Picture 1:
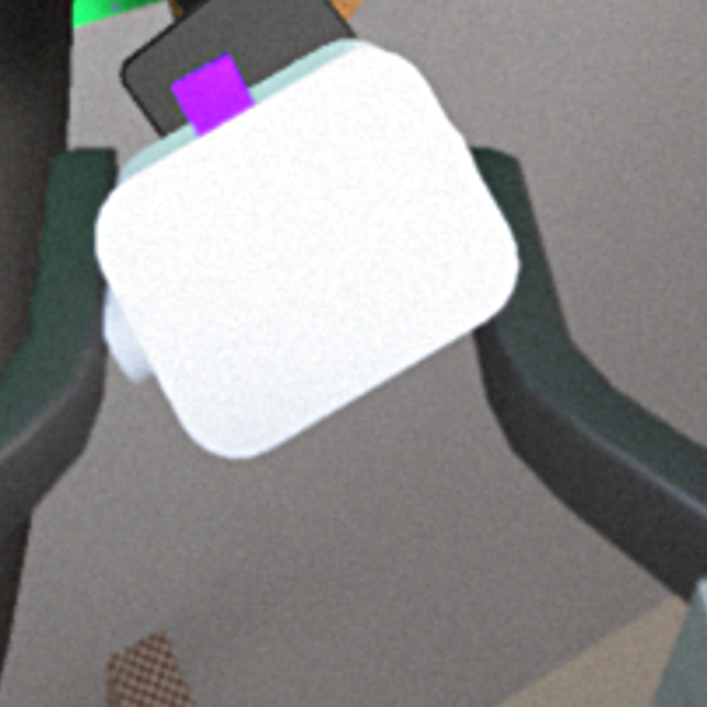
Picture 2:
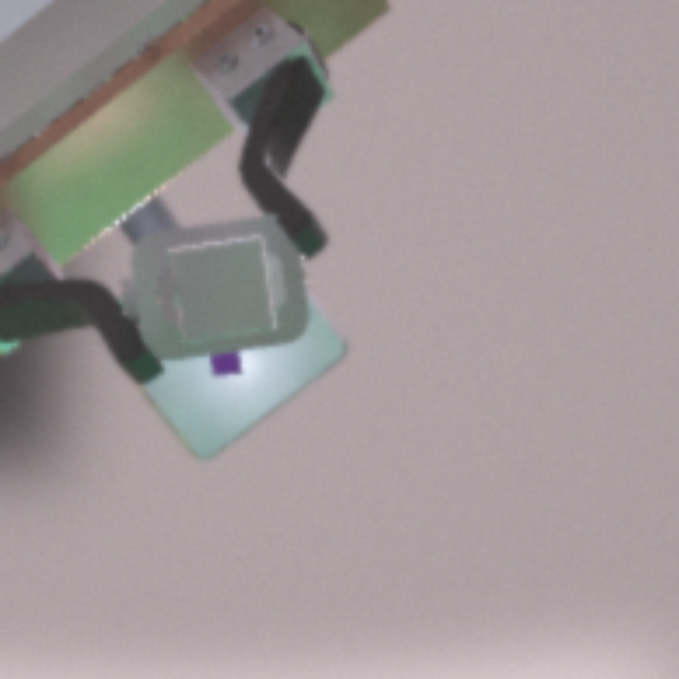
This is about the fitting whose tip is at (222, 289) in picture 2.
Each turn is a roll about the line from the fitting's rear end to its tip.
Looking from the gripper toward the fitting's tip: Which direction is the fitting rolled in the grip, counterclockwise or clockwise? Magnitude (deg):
29 deg counterclockwise

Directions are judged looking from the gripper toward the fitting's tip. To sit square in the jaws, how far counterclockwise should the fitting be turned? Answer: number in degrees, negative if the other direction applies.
-29

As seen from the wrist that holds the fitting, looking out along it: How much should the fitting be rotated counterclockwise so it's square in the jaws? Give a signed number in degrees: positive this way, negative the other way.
-29

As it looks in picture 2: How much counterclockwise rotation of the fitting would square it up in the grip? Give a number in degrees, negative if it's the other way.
29
